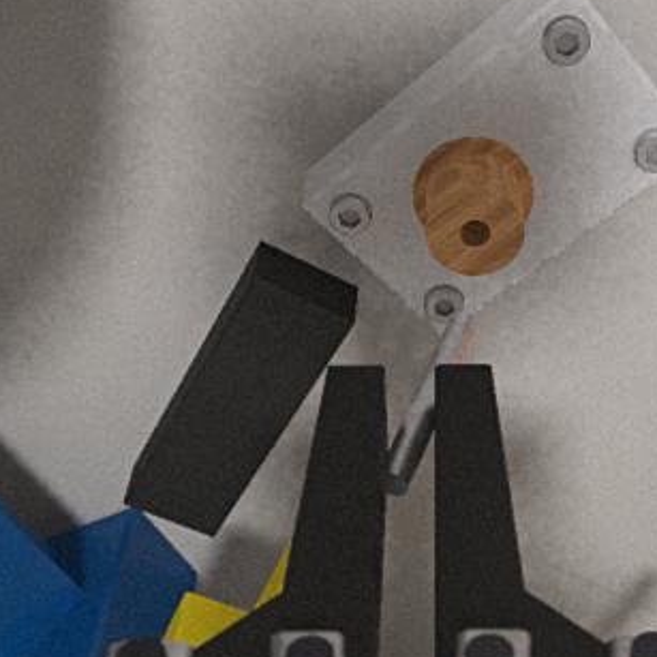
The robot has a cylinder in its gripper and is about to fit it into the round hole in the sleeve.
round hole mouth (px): (475, 233)
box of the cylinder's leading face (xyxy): [448, 313, 477, 337]
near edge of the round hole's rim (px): (474, 220)
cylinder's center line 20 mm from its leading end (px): (418, 424)
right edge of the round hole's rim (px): (490, 233)
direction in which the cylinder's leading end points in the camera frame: [0.27, -0.69, 0.67]
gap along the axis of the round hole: 1.8 cm
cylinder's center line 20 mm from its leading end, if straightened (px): (465, 419)
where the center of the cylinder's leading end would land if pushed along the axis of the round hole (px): (461, 254)
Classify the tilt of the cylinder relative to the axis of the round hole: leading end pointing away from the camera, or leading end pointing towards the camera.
towards
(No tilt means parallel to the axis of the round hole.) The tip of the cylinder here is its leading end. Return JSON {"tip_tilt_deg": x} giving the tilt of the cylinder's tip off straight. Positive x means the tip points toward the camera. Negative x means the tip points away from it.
{"tip_tilt_deg": 4}
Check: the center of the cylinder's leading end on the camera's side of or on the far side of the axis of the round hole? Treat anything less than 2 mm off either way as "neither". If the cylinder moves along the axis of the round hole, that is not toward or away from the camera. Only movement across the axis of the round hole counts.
far side
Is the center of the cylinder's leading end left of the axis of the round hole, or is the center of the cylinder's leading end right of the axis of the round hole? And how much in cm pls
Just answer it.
0.2 cm left
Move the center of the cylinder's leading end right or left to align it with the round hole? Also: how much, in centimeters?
0.2 cm right
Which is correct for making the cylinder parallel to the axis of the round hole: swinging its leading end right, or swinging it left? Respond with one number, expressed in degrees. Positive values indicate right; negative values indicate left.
-17
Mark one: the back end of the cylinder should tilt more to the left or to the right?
right
